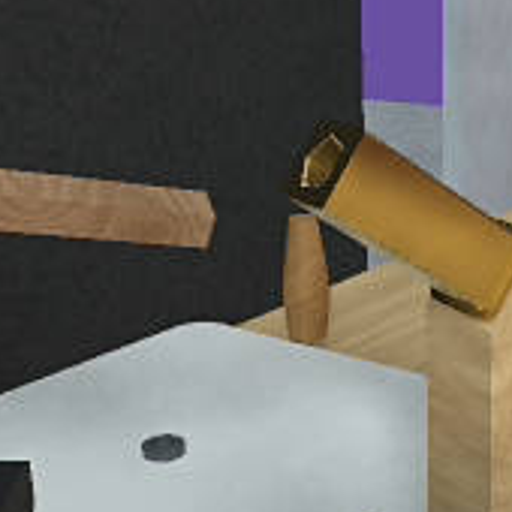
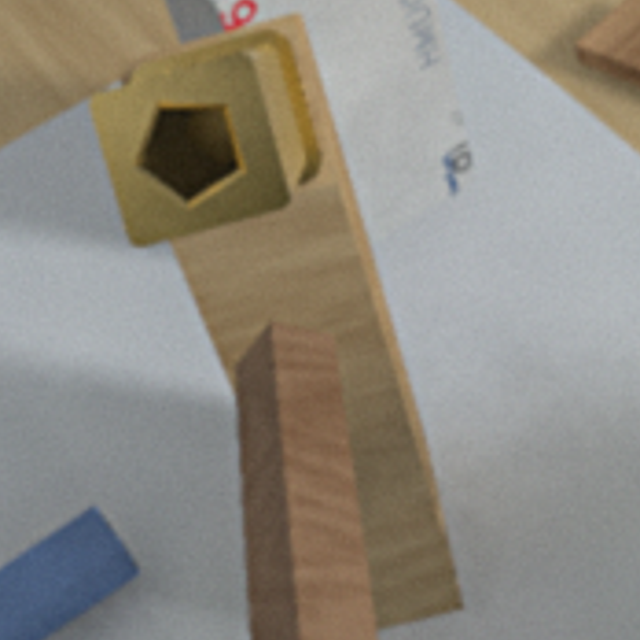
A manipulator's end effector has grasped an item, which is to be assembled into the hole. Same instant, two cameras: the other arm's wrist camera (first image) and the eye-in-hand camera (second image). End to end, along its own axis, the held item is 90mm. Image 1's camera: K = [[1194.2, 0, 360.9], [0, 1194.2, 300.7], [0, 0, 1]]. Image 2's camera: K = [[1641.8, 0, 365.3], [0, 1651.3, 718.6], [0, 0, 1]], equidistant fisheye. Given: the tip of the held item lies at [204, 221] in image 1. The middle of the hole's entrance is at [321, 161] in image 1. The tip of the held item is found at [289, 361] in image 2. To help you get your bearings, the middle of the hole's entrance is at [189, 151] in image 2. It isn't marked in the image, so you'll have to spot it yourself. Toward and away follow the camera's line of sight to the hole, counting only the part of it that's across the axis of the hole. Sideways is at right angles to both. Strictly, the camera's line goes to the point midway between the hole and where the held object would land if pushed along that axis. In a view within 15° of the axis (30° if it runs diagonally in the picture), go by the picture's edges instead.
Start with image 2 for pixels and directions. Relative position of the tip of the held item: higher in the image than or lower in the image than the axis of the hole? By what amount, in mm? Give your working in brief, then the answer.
Leading end at [289, 361], hole at [189, 151]
Gap along the axis ≈ 17.9 mm
Pushed straight in, it lands at [296, 325]
Its miss has a component of 176.5 px down in the image
Scale that way ≈ 9.54 px/mm
Offset = 176.5 / 9.54 = 18.5 mm
Answer: Lower, 18.5 mm
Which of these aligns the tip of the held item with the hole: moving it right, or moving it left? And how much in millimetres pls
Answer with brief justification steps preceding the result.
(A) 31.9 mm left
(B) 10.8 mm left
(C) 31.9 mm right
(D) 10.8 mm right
Leading end at [289, 361], hole at [189, 151]
Gap along the axis ≈ 17.9 mm
Pushed straight in, it lands at [296, 325]
Its miss has a component of 104.1 px right
Scale that way ≈ 9.68 px/mm
Offset = 104.1 / 9.68 = 10.8 mm
Answer: B
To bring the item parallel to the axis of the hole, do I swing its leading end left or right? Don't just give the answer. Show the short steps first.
Leading end at [289, 361]
30 mm back along its center line: [310, 567]
If it were straight, that would be at [271, 442]
The difference has a component of 35.4 px right
At about 12.79 px/mm, that's 35.4 / 12.79 = 2.8 mm
Its back end leans asin(2.8 / 30) = 5° that way, so its leading end points left
Answer: Right
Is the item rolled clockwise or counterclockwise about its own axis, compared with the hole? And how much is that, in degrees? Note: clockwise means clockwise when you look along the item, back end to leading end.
Clockwise, 15 degrees
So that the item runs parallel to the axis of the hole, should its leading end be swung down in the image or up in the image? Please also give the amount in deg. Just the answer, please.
Down, 21 degrees
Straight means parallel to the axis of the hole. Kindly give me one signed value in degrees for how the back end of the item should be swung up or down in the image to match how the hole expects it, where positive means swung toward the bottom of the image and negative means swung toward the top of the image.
-21°
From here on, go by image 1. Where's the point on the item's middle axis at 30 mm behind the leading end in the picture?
[33, 205]
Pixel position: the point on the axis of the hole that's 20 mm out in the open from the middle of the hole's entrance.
[238, 107]
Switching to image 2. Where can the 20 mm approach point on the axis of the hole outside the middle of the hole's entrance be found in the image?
[166, 168]
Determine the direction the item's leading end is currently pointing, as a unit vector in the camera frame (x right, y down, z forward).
[-0.09, -0.71, 0.70]
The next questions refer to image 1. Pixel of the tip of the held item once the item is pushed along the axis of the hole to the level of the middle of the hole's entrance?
[281, 265]
